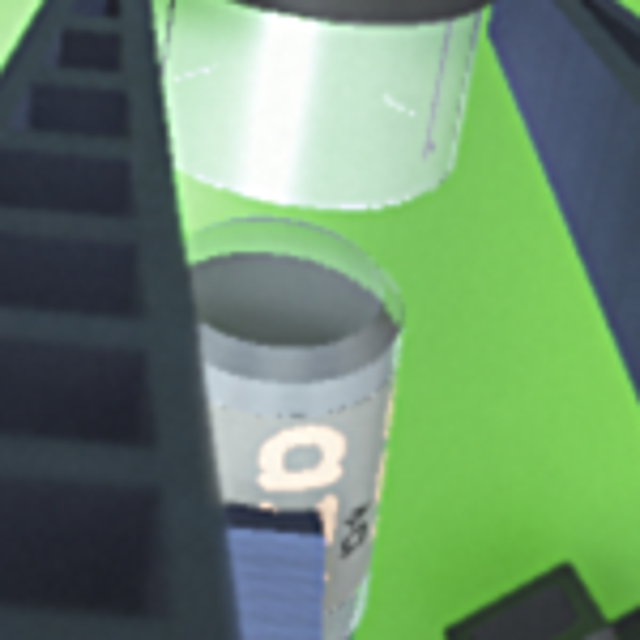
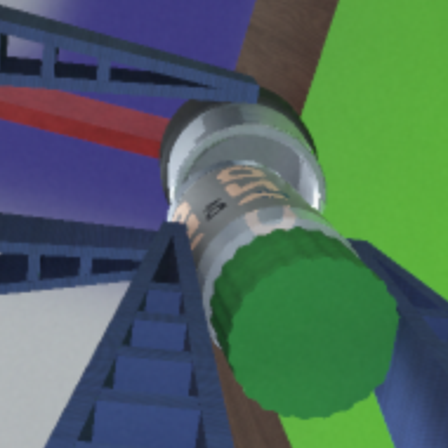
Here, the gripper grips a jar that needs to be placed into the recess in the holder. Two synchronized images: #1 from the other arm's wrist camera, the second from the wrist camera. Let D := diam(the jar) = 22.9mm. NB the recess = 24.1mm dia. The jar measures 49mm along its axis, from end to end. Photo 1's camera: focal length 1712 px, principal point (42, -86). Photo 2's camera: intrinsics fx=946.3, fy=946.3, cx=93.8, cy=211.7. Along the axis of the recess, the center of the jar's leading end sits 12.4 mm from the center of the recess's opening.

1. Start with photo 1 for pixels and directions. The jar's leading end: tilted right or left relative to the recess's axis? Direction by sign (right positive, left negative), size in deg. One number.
-2.8
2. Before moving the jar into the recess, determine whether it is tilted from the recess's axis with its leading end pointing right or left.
left
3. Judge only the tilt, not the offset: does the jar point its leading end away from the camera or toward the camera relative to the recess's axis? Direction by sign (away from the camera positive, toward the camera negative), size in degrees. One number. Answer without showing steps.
-6.7
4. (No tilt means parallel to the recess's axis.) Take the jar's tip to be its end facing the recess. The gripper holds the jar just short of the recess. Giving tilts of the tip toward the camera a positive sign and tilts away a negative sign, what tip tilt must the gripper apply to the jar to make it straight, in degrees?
-6.7°
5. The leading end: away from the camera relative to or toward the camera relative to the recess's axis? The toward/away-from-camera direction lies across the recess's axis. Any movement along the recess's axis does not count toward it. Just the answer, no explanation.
toward
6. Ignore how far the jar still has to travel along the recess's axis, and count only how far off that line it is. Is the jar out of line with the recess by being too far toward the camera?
Yes
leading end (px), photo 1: (275, 278)
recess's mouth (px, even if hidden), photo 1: (290, 130)
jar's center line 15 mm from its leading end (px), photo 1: (263, 409)
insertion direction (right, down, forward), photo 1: [0.09, -0.94, -0.33]
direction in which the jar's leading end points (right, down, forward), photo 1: [0.02, -0.90, -0.43]
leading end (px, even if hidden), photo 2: (230, 221)
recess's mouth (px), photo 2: (248, 199)
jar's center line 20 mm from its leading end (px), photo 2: (258, 260)
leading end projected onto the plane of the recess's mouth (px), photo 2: (224, 197)
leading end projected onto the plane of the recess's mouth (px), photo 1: (295, 153)
